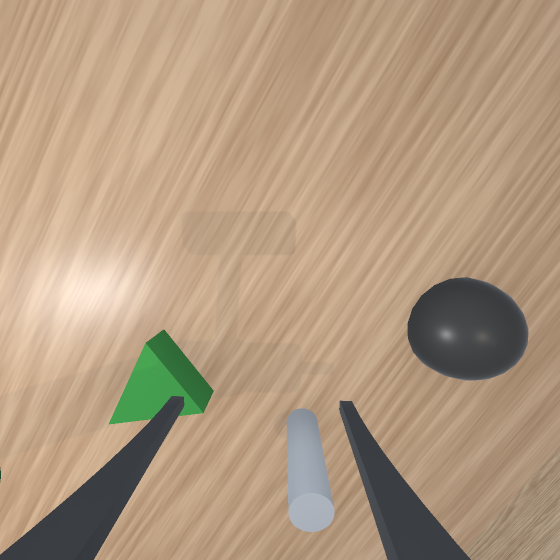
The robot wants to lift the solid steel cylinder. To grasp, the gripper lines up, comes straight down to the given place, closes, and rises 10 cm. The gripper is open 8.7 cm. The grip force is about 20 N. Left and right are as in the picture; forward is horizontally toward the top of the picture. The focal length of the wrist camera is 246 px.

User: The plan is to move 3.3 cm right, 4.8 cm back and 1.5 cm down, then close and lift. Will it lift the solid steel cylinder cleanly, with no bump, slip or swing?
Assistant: Yes.

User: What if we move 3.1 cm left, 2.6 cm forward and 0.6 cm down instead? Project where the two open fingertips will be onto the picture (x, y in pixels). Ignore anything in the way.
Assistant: (130, 351) and (283, 355)

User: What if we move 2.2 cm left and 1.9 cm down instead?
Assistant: (161, 381) and (297, 385)

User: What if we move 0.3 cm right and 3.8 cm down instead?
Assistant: (209, 366) and (331, 370)

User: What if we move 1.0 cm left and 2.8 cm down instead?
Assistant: (186, 374) and (315, 377)

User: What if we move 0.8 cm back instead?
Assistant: (184, 412) and (338, 417)

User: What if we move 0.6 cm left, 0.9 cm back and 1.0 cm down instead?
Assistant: (182, 403) and (325, 407)

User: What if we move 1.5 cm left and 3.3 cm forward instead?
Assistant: (153, 344) and (313, 348)
